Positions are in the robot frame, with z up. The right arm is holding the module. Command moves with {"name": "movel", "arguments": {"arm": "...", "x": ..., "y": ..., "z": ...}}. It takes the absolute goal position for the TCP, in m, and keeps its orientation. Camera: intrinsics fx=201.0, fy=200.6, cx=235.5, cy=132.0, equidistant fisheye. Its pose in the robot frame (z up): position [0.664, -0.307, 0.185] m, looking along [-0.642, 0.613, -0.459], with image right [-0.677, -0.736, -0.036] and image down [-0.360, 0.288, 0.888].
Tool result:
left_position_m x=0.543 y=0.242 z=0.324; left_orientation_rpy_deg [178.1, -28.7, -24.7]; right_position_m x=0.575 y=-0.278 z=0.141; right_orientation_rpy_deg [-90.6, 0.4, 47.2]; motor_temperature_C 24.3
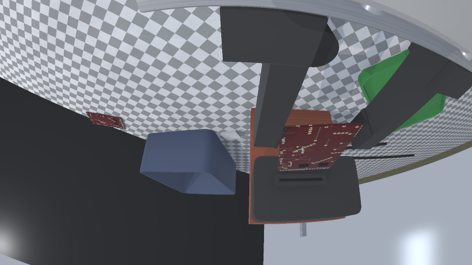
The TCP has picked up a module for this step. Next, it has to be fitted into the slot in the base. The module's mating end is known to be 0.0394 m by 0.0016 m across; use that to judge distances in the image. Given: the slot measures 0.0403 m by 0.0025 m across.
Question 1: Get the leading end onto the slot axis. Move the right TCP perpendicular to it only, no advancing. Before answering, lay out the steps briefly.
Now at x=0.575 y=-0.278 z=0.141
Move by x=-0.004 y=-0.005 z=0.001
x: 0.575 - 0.004 = 0.571
y: -0.278 - 0.005 = -0.283
z: 0.141 + 0.001 = 0.142
Final answer: {"name": "movel", "arguments": {"arm": "right", "x": 0.571, "y": -0.283, "z": 0.142}}
